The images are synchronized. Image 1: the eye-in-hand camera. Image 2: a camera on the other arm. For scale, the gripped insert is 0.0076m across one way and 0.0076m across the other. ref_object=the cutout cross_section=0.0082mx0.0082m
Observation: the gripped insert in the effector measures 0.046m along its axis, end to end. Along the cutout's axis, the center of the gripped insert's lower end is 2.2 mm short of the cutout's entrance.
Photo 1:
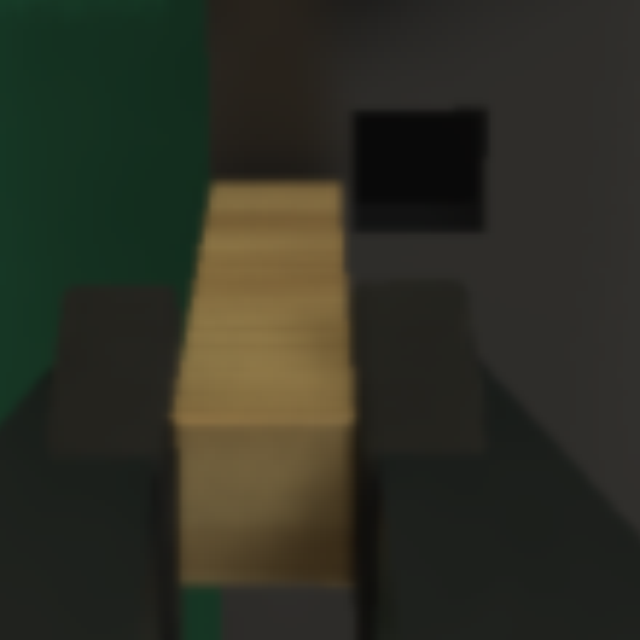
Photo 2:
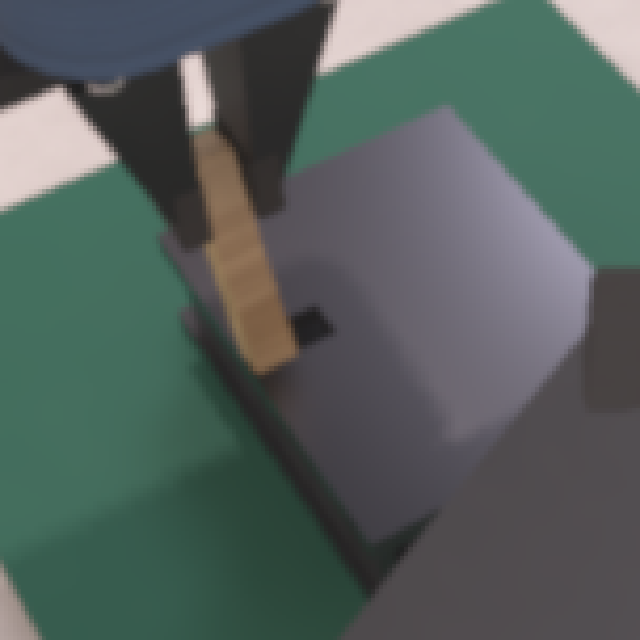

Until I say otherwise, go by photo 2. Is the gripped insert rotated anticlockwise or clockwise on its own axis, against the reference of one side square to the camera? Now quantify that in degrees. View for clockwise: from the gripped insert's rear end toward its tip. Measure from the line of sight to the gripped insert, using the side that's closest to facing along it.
Can't tell exactly from this view: somewhere between 2 degrees anticlockwise and 33 degrees anticlockwise. I'd look again from closer, or from another side.
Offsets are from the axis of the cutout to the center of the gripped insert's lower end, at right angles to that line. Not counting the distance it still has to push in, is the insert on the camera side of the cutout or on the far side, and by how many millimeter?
On the camera side, 6.2 mm.
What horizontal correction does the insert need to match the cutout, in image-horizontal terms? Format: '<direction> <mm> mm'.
right 7.2 mm
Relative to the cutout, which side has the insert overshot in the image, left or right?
Left
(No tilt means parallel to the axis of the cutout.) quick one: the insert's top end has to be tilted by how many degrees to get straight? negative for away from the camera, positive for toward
+10°
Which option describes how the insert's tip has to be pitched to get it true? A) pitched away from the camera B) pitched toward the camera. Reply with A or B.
A
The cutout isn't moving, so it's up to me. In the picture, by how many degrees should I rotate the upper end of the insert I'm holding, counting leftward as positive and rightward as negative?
-5°
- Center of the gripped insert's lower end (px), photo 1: [276, 242]
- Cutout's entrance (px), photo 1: [419, 172]
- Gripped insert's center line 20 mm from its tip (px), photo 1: [271, 334]
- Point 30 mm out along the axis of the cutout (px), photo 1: [459, 412]
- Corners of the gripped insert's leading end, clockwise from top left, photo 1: [213, 182], [338, 181], [339, 302], [215, 302]
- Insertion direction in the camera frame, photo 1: [0.03, -0.44, 0.90]
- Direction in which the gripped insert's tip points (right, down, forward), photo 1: [0.06, -0.26, 0.96]
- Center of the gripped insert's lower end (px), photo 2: [269, 354]
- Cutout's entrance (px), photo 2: [306, 327]
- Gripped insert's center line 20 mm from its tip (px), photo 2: [240, 267]
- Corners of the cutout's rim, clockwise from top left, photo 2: [275, 323], [316, 303], [337, 332], [296, 352]
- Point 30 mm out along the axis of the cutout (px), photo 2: [283, 212]
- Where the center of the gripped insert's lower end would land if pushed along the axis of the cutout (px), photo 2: [271, 362]
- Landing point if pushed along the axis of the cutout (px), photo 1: [276, 227]
